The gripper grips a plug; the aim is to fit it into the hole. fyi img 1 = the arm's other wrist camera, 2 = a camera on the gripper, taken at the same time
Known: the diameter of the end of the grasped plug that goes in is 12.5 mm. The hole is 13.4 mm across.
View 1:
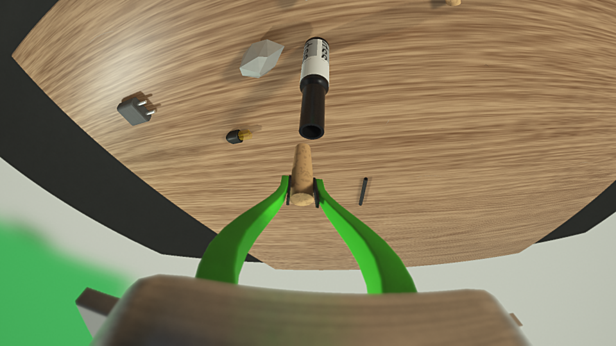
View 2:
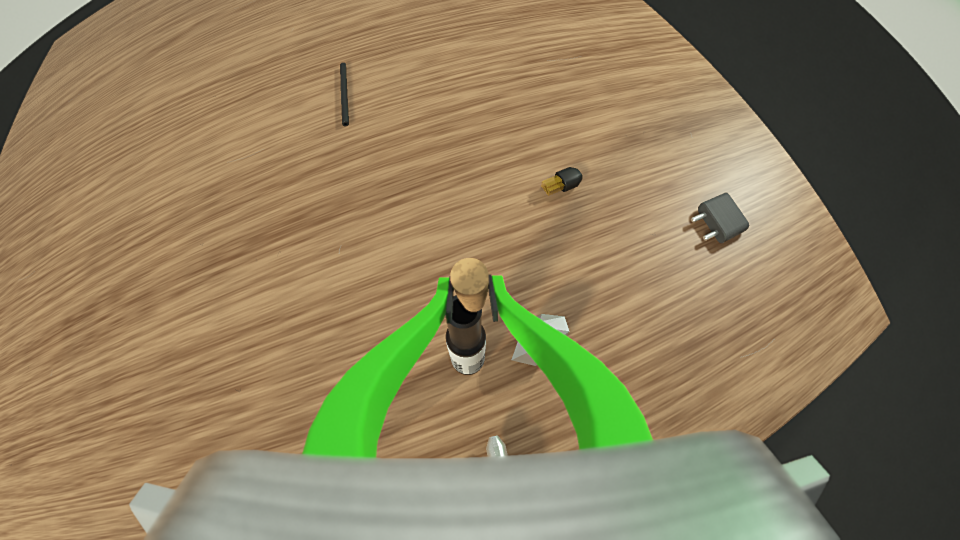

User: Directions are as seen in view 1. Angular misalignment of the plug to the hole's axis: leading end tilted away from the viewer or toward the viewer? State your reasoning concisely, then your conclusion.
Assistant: If it were straight, the plug would be seen about 54° from end-on
It's seen about 47° from end-on
Its tail end leans 54 - 47 = 7° toward the viewer, so its leading end points away from the viewer
Final answer: Away

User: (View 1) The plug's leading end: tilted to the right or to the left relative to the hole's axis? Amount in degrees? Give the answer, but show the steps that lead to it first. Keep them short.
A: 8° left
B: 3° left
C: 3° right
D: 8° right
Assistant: Leading end at [302, 148]
30 mm back along its center line: [301, 186]
If it were straight, that would be at [299, 190]
The difference has a component of 2.4 px to the right
At about 1.73 px/mm, that's 2.4 / 1.73 = 1.4 mm
Its tail end leans asin(1.4 / 30) = 3° that way, so its leading end points to the left
Final answer: B

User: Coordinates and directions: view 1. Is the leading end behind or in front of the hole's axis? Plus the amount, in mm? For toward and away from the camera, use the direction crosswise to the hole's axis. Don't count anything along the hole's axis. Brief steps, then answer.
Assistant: View 1: leading end at [302, 148], hole at [311, 131]
View 2: leading end at [473, 300], hole at [463, 310]
Let g be the gap along the axis, d the offset away from view 1's camera, and s the offset to the right in view 1
s ≈ -5.0 mm
In view 1 it looks 11.0 mm out along the axis: 0.77 g + 0.63 d + 0.01 s = 11.0
In view 2 it looks 4.0 mm out along the axis: 0.32 g + 0.95 d = 4.0
Solving: g = 15.1 mm, d = -0.9 mm
Final answer: In front, 0.9 mm
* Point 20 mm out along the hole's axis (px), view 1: [310, 156]
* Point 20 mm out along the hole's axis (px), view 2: [461, 295]
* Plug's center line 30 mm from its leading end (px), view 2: [470, 282]
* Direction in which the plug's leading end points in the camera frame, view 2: [0.03, 0.29, 0.96]
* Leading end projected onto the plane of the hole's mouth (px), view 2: [474, 311]
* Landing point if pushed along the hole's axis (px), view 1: [304, 130]

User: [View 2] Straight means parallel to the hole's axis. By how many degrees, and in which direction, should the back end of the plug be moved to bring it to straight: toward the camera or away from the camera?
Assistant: 8°, away from the camera

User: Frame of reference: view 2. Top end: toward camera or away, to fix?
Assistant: away
